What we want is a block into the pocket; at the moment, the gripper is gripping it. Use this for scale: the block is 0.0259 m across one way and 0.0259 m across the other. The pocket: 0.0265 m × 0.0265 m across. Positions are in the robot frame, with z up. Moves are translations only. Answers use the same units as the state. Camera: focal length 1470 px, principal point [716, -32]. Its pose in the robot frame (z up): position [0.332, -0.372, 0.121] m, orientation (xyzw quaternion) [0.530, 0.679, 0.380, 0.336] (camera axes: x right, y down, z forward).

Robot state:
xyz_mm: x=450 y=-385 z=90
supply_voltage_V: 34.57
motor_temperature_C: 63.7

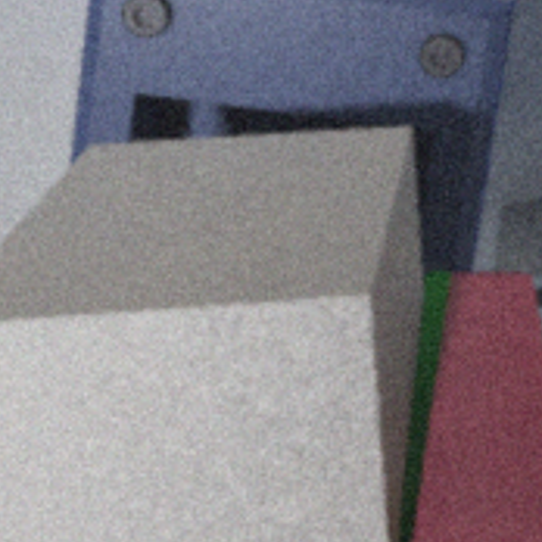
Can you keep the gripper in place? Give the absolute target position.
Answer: x=450 y=-385 z=90

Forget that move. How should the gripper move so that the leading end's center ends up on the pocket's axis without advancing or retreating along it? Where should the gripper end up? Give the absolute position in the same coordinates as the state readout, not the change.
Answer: x=451 y=-386 z=91
